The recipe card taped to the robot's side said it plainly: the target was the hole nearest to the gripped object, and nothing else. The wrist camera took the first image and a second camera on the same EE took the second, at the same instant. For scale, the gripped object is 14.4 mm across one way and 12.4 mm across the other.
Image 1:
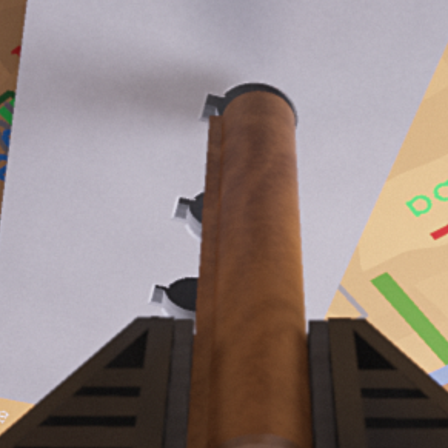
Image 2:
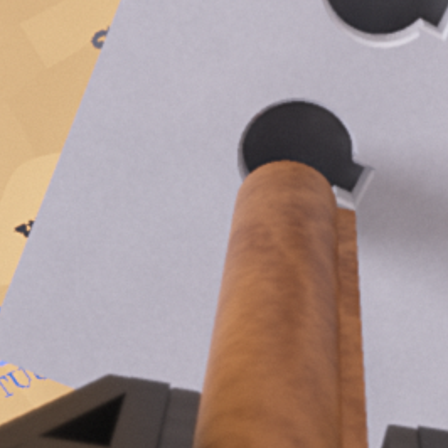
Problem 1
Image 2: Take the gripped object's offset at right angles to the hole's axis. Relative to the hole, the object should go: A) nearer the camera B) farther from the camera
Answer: A
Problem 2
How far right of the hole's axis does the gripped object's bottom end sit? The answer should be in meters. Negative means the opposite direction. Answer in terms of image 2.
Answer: -0.0017
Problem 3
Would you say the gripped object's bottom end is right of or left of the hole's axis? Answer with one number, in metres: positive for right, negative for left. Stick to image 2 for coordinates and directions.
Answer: -0.0017
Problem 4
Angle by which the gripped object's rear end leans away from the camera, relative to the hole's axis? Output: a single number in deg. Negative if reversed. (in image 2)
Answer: +3
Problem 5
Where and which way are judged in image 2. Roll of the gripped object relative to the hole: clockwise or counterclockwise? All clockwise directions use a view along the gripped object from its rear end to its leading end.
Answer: Counterclockwise
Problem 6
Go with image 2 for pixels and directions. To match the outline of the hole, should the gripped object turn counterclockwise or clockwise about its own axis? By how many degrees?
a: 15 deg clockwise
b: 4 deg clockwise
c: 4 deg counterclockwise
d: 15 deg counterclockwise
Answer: a
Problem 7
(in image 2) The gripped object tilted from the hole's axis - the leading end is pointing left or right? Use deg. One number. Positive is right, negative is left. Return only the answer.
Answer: +2
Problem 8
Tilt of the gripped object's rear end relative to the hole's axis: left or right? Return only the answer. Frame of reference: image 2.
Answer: Left
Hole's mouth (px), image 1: (254, 119)
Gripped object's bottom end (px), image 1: (258, 122)
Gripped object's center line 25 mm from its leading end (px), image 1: (258, 206)
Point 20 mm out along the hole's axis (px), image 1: (250, 188)
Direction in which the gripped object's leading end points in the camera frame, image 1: [0.01, -0.65, 0.76]
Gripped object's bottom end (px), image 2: (286, 207)
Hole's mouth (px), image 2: (298, 158)
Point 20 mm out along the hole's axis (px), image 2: (301, 213)
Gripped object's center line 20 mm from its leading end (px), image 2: (280, 281)
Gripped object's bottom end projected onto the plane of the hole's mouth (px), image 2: (285, 188)
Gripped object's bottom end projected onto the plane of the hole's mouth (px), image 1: (259, 99)
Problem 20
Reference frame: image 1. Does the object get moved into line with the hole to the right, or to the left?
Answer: left
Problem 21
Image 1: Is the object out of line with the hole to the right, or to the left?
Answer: right
